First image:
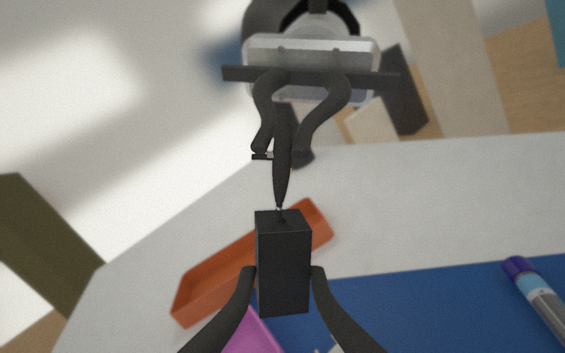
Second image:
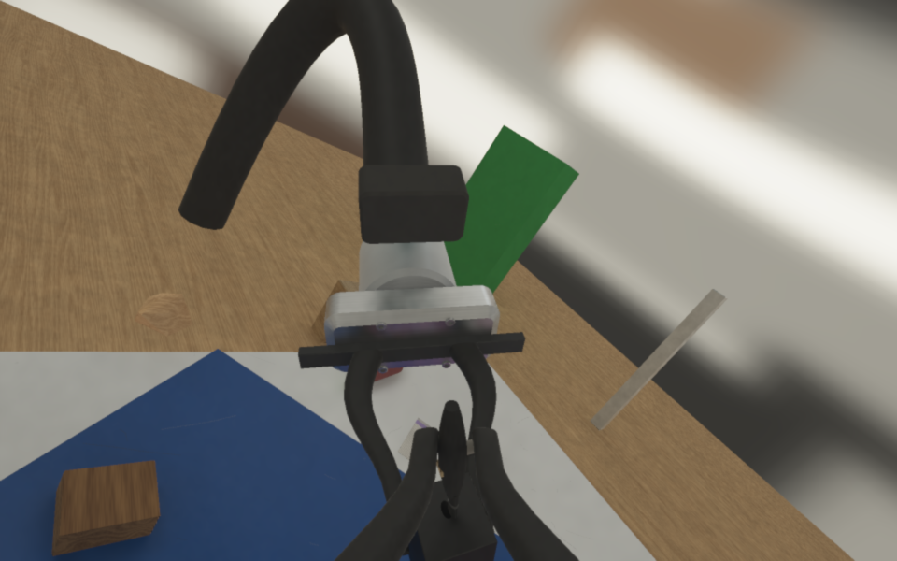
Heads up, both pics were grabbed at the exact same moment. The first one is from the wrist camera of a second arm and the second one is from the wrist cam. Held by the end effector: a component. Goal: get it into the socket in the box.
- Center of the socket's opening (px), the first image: (282, 220)
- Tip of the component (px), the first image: (278, 218)
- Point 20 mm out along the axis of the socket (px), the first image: (283, 175)
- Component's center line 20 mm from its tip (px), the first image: (281, 173)
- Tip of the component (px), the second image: (453, 510)
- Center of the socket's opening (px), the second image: (446, 509)
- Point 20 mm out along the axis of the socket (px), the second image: (449, 470)
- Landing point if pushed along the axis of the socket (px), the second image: (453, 511)
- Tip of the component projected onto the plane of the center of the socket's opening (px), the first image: (278, 220)
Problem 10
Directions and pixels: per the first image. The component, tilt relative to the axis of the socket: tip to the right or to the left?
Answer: Left
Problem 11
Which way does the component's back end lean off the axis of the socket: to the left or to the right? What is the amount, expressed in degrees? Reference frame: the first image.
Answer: 3 degrees right
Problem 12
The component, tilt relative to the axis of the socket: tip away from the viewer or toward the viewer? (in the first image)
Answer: Away
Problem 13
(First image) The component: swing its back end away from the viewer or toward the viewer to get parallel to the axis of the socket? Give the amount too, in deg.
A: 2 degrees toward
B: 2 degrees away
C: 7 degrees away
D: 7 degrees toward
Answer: B
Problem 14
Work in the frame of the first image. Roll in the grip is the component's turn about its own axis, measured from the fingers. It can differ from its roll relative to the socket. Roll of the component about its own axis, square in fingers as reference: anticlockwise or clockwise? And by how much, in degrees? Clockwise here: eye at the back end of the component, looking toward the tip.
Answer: 17 degrees anticlockwise
